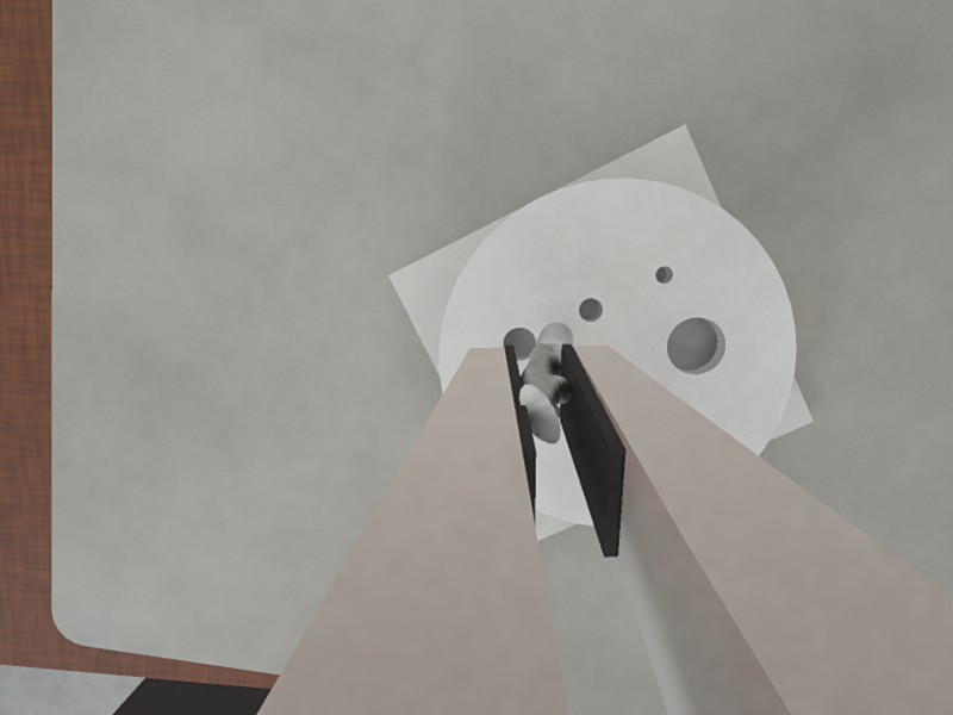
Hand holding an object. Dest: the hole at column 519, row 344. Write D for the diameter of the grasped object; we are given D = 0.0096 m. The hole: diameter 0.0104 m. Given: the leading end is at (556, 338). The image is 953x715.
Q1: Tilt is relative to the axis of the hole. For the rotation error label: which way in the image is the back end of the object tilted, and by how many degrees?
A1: Left, 6°

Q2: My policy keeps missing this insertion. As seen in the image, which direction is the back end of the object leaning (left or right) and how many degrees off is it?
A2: Left, 6 degrees

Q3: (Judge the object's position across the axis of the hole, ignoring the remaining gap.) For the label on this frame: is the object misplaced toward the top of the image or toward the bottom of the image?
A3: Top

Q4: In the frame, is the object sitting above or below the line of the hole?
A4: Above

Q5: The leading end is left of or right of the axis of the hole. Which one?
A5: right

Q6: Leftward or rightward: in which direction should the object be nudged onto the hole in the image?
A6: Leftward
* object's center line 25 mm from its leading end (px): (553, 352)
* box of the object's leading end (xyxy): [542, 325, 570, 352]
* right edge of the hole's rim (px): (536, 344)
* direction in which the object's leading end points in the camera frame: [0.16, -0.16, 0.97]

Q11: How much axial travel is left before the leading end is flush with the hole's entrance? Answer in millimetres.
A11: Unclear when looking along the axis: about 12 to 31 mm. A look from the side would help.
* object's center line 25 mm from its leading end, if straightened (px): (564, 351)
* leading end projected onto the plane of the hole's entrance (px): (552, 332)
